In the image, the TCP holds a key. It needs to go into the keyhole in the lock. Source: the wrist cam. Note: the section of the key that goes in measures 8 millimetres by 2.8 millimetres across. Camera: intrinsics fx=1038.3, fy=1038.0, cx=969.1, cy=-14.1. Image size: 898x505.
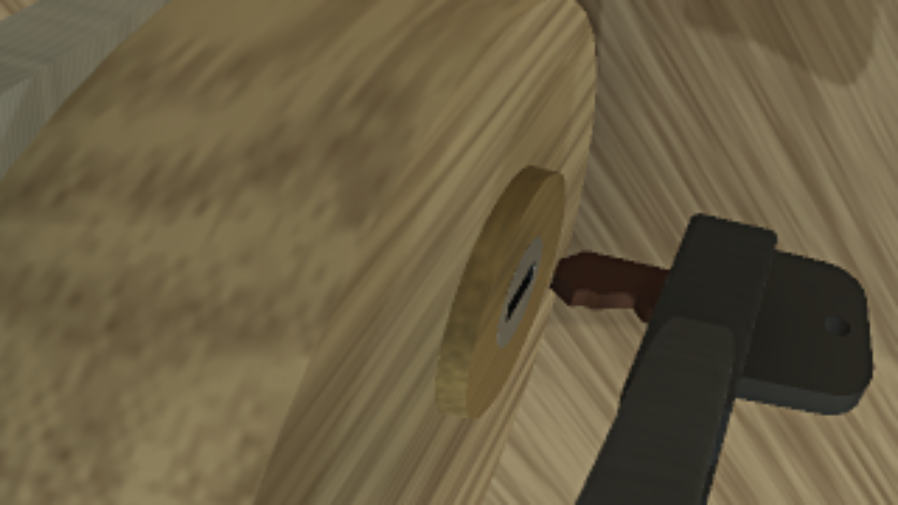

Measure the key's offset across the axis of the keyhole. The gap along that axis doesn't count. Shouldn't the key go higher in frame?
No
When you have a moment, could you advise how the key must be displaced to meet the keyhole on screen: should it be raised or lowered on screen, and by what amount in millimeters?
Lowered, 2.9 mm
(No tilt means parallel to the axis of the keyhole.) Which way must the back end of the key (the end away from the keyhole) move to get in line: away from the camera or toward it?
Toward it
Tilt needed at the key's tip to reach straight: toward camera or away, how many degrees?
Away, 13°
